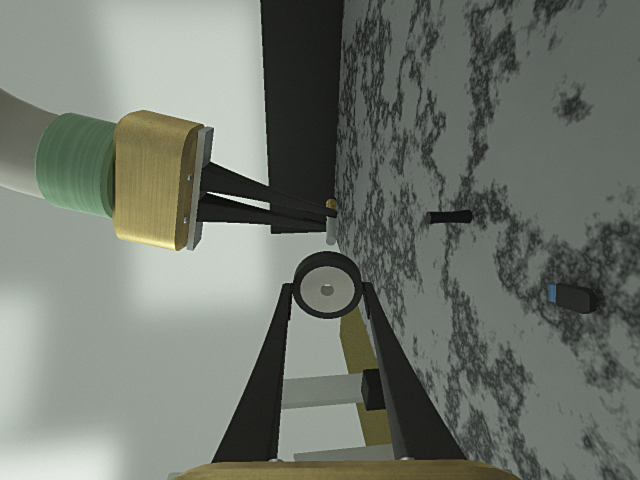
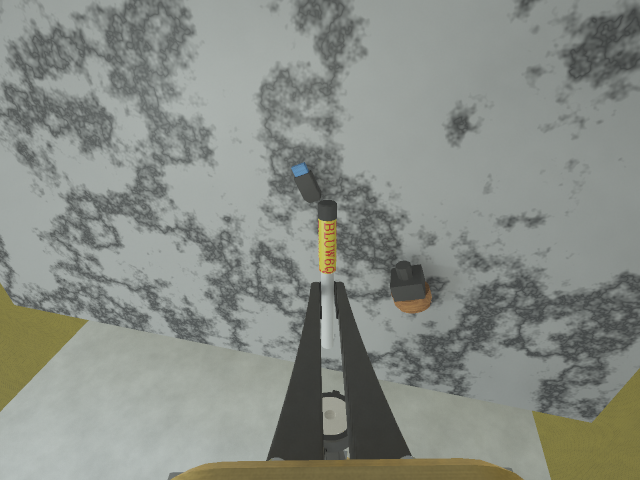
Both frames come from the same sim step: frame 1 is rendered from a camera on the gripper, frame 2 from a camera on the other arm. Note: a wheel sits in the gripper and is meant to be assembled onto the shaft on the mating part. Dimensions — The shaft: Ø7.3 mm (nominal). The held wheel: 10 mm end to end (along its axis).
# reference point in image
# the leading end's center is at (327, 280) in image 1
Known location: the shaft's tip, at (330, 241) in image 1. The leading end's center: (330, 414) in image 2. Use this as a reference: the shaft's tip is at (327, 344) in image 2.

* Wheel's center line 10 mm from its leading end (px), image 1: (327, 290)
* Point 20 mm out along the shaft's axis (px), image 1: (330, 253)
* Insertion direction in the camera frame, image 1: [0.05, -0.42, 0.91]
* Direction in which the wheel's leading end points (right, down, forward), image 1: [0.05, -0.42, 0.91]
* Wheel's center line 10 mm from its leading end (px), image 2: (330, 425)
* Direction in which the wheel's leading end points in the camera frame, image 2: [-0.02, -0.90, -0.43]
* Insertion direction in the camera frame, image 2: [-0.02, -0.90, -0.43]
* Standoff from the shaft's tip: 58.0 mm
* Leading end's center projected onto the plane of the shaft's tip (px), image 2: (330, 346)
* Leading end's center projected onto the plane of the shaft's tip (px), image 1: (328, 238)

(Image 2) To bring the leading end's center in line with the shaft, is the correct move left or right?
Left

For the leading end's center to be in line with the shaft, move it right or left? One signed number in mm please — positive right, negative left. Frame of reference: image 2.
-1.5

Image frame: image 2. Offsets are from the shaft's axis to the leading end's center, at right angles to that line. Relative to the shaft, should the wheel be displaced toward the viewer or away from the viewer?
Away from the viewer

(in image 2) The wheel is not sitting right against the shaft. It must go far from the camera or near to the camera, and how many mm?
Far from the camera, by 1.9 mm.

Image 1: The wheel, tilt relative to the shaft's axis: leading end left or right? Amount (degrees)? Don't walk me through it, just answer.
0°
